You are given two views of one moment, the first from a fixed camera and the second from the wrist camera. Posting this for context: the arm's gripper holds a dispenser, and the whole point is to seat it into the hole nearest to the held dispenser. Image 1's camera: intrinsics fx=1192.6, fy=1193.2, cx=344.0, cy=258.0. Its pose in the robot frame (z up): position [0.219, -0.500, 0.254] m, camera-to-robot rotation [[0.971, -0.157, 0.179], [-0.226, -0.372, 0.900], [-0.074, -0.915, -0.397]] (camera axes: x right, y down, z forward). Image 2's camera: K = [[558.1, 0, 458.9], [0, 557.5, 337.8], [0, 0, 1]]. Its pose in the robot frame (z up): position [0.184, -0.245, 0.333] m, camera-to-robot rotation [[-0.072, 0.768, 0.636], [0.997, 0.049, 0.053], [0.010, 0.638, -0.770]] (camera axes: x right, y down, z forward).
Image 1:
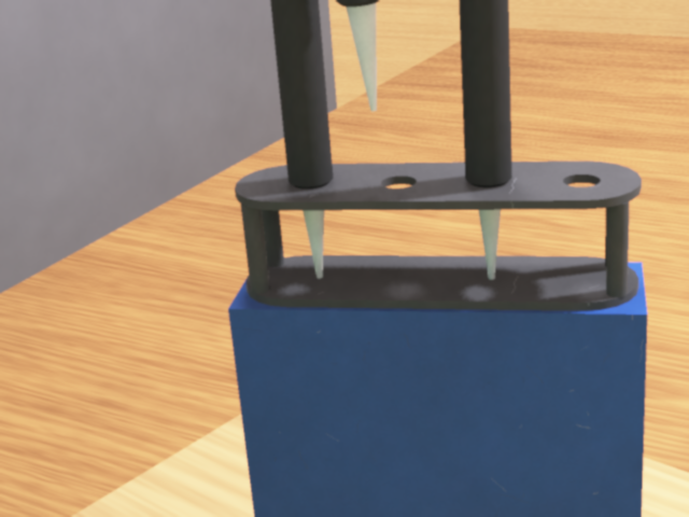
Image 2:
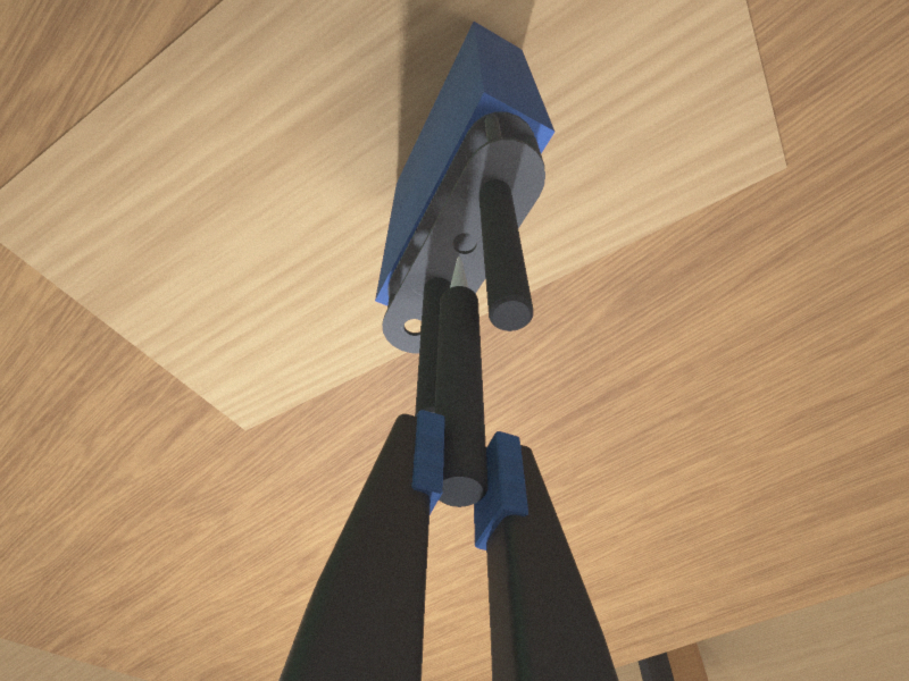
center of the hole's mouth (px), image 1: [398, 182]
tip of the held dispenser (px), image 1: [373, 110]
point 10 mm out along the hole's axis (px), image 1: [396, 143]
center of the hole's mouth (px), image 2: [464, 243]
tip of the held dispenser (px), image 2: [459, 258]
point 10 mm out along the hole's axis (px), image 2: [465, 258]
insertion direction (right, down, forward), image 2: [-0.01, -0.64, 0.77]
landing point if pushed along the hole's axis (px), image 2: [458, 229]
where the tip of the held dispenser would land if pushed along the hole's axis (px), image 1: [379, 188]
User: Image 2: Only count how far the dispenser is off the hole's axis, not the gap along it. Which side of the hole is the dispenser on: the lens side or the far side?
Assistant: the lens side
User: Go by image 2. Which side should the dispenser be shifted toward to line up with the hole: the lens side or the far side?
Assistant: the far side
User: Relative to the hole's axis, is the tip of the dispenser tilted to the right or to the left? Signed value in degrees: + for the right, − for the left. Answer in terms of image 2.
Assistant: 0
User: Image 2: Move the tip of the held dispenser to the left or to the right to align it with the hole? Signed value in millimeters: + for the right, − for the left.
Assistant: 2.1
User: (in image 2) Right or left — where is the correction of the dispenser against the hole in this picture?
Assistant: Right
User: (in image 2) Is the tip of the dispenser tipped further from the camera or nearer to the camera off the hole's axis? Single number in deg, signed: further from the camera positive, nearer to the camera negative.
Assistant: 3
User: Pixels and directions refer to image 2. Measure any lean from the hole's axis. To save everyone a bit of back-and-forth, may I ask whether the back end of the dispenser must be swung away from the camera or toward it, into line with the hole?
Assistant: Away
